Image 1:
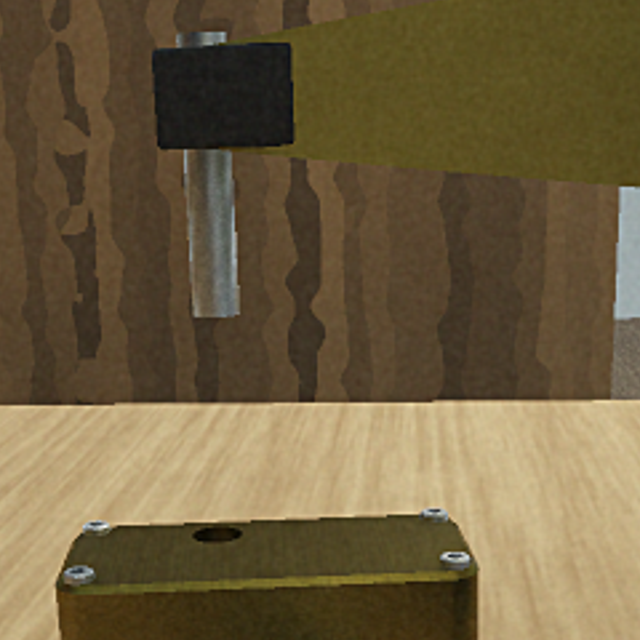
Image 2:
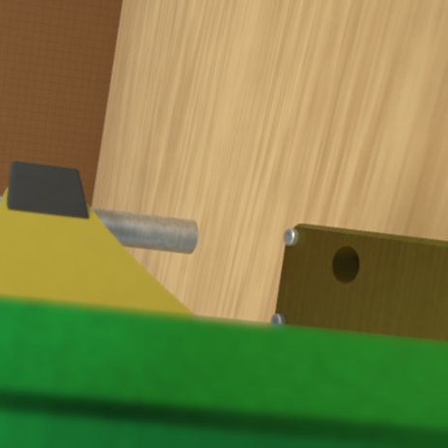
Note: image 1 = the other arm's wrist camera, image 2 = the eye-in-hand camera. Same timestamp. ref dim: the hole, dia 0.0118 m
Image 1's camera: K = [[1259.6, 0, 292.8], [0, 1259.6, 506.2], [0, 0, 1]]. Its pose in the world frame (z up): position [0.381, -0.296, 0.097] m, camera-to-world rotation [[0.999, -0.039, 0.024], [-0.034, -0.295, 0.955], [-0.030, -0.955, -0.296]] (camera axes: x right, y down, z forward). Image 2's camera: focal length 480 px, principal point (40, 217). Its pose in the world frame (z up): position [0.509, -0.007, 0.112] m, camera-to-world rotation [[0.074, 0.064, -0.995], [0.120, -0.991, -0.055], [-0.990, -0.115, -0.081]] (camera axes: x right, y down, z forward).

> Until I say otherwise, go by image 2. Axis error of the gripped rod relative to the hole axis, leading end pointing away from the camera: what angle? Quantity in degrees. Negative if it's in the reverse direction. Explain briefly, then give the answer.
If it were straight, the gripped rod would be seen about 68° from end-on
It's seen about 68° from end-on
Its back end leans 68 - 68 = 0°
So: 0
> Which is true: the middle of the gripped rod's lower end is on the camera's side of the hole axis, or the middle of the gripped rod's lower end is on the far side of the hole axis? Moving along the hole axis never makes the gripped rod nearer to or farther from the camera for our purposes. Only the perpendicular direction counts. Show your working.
Image 2: leading end at (191, 237), hole at (345, 264)
Image 1: leading end at (216, 314), hole at (217, 534)
Let g be the gap along the axis, d the offset away from image 2's camera, and s the offset downward in image 2
s ≈ -3.0 mm
In image 2 it looks 38.8 mm out along the axis: 0.79 g + 0.61 d + 0.01 s = 38.8
In image 1 it looks 2.3 mm across the axis (right is positive): -1.0 d + 0.03 s = 2.3
Solving: g = 51.0 mm, d = -2.4 mm
So: camera's side
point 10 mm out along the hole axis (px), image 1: (215, 493)
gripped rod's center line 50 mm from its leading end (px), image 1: (203, 77)
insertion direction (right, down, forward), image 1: [0.03, 0.95, 0.30]
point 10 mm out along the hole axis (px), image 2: (314, 261)
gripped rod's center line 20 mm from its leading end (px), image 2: (125, 229)
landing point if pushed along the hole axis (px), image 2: (352, 255)
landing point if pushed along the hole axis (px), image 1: (226, 530)
